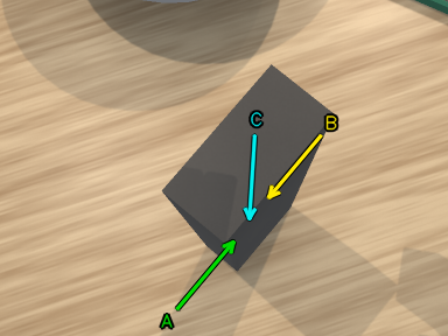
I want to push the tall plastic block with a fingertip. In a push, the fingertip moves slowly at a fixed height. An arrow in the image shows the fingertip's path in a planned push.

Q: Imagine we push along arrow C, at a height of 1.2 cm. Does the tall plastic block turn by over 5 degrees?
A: Yes
